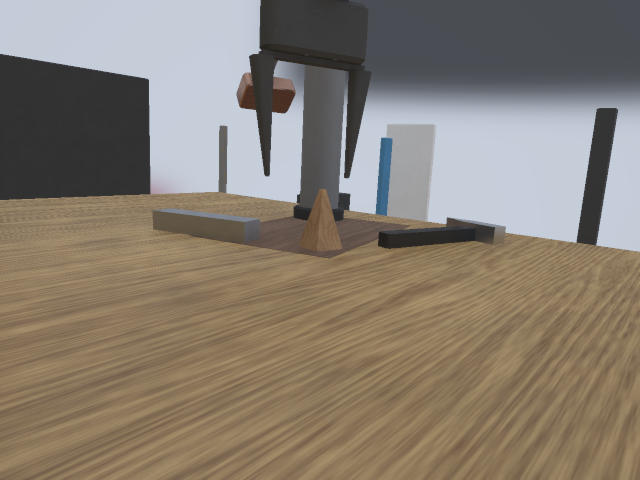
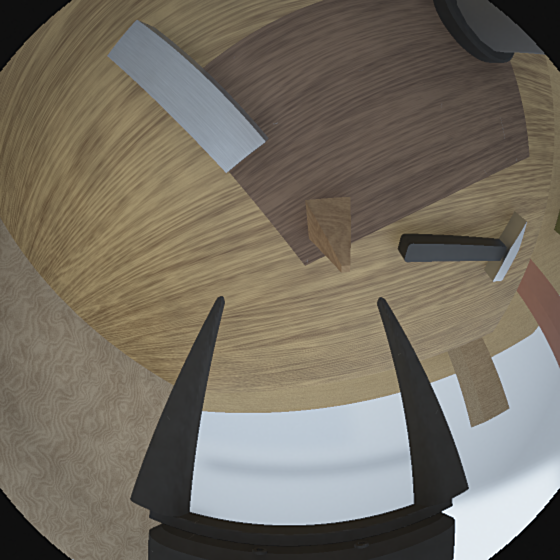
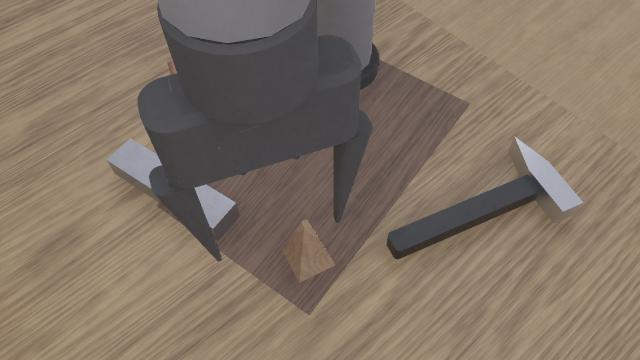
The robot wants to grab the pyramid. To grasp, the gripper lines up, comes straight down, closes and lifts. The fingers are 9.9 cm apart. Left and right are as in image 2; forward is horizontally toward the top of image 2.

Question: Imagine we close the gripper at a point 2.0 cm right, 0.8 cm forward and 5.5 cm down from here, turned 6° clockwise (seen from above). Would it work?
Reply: Yes.
